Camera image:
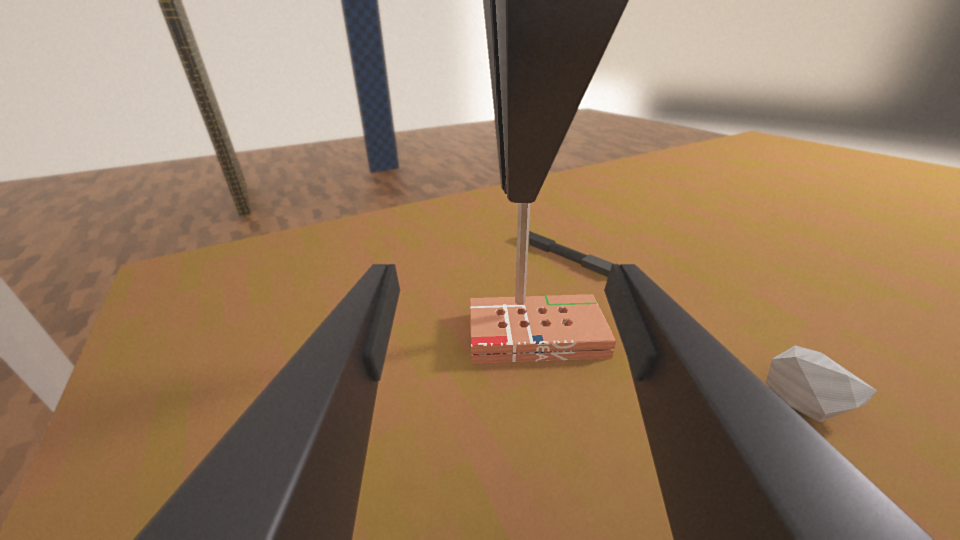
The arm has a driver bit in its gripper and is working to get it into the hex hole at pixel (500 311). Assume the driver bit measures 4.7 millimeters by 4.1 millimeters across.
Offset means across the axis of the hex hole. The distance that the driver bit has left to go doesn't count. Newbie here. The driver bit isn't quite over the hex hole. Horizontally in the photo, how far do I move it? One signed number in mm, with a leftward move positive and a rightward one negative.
+8.8 mm
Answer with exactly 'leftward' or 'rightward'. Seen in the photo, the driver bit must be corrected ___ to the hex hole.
leftward
